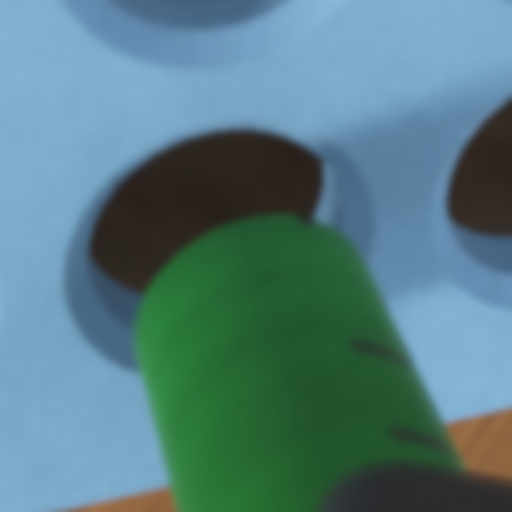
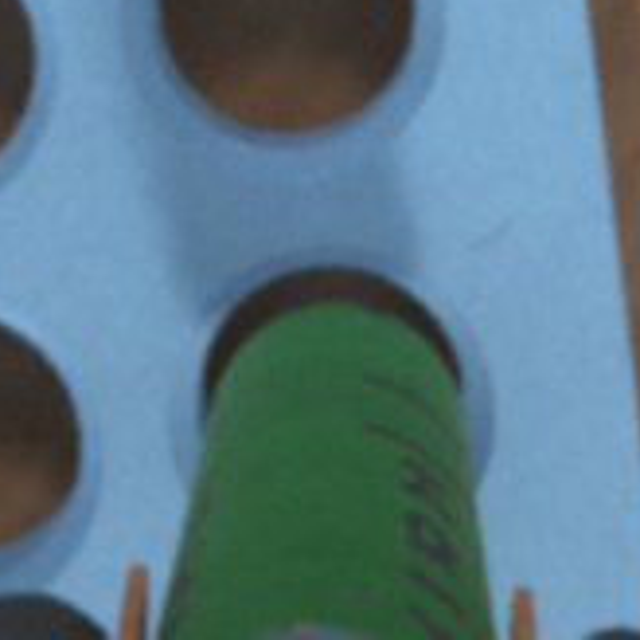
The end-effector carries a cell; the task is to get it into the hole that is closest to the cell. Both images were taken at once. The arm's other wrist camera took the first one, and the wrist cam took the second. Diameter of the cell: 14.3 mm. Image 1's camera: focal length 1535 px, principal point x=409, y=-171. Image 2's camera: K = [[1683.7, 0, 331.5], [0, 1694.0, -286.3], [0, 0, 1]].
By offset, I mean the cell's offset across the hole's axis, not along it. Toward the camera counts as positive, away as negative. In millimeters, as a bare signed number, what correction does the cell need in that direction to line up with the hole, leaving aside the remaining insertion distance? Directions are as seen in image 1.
1
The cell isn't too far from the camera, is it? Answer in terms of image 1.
Yes, it is.
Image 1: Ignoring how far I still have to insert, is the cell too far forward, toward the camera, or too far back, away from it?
It's too far back.
